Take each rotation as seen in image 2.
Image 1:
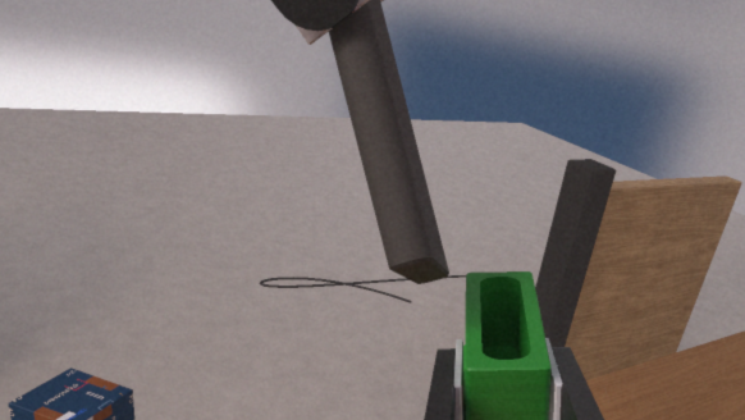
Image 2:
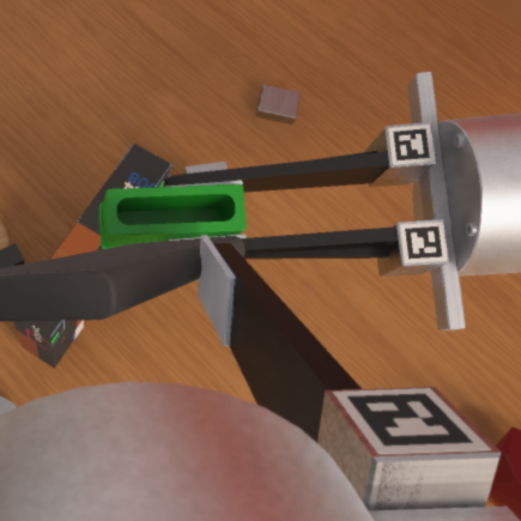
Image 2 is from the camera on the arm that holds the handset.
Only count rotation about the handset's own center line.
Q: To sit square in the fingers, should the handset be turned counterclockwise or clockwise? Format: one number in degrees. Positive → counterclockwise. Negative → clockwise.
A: -4
